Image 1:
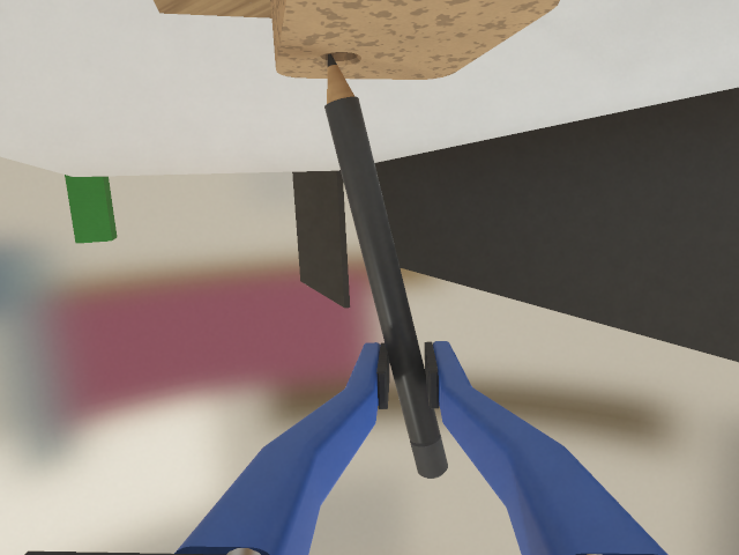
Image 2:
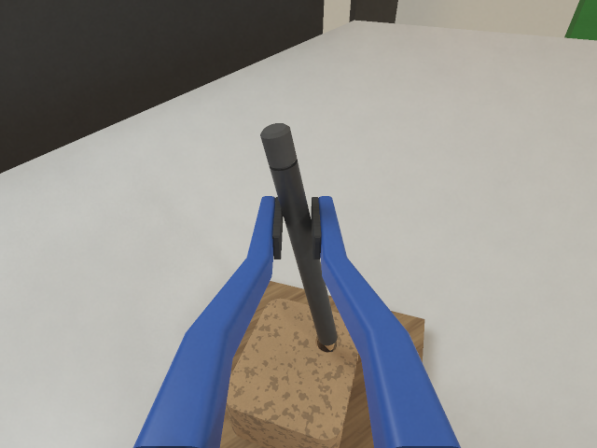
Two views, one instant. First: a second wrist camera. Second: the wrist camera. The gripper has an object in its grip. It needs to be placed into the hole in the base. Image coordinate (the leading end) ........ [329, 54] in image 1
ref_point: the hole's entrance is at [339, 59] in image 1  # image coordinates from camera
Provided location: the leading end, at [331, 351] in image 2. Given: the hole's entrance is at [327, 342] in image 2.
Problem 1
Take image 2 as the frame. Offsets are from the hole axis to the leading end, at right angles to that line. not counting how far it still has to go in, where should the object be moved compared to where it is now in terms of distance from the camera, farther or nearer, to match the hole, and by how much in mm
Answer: farther, 4.7 mm
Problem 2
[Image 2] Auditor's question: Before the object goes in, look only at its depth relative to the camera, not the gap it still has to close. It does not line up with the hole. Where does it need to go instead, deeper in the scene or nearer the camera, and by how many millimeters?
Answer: Deeper in the scene, 4.7 mm
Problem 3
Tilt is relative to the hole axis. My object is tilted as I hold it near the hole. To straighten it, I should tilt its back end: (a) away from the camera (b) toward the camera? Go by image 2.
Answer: a
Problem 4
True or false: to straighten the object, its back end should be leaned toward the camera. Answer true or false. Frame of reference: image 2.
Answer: false
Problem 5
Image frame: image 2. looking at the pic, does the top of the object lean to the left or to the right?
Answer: left
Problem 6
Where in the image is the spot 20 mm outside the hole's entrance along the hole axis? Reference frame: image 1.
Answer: [343, 139]
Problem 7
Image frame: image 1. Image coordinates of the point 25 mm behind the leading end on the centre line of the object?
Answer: [354, 155]
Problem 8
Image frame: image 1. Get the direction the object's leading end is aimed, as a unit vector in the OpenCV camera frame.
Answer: [-0.25, -0.96, -0.15]
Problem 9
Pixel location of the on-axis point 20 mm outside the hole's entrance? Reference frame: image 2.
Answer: [329, 316]
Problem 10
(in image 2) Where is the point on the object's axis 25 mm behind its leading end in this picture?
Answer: [323, 319]
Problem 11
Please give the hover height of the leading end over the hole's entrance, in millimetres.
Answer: 0.2
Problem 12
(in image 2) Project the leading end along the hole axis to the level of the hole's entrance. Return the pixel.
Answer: [331, 351]
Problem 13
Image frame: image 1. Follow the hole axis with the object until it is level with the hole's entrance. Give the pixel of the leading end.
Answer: [329, 53]
